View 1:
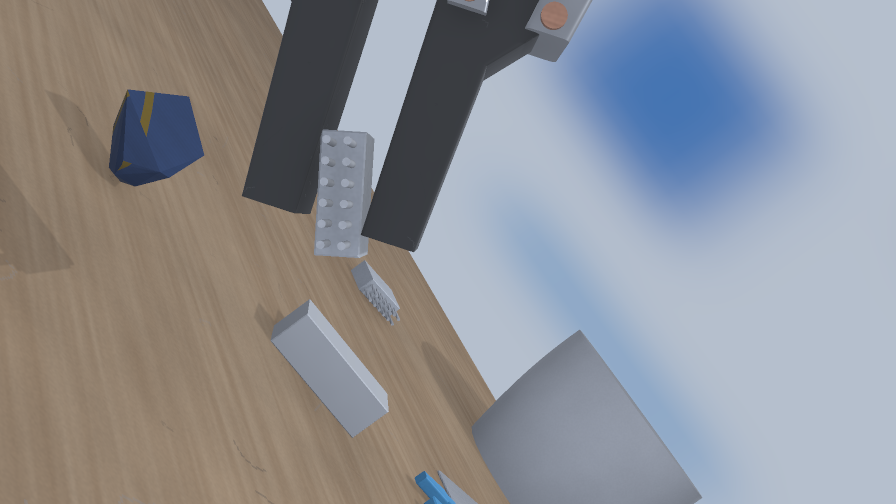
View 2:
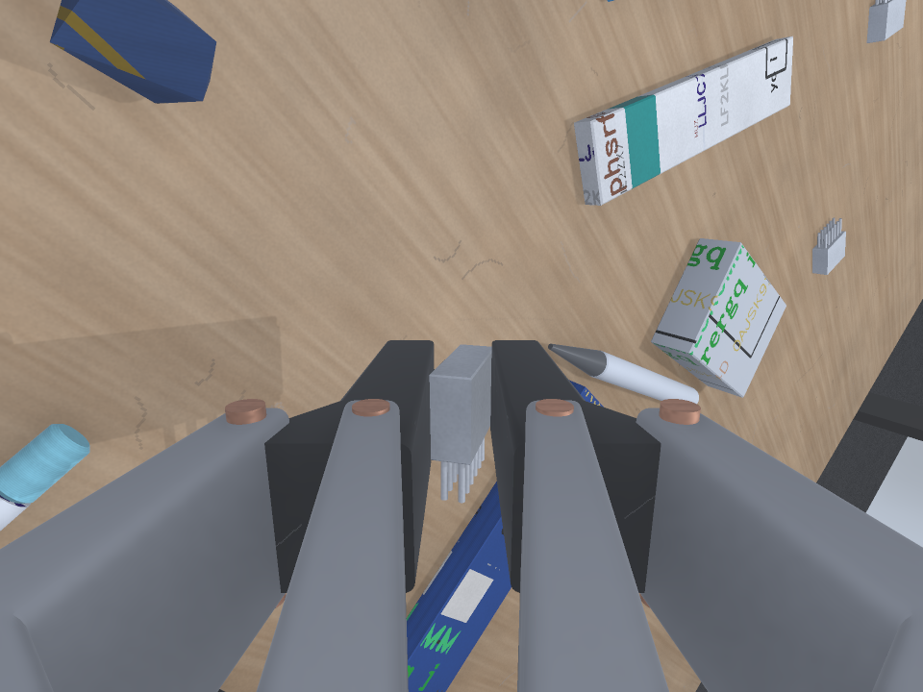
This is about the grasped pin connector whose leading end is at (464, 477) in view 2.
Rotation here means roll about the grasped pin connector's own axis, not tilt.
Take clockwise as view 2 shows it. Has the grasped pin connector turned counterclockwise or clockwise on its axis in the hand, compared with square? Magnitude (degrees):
clockwise, 14°
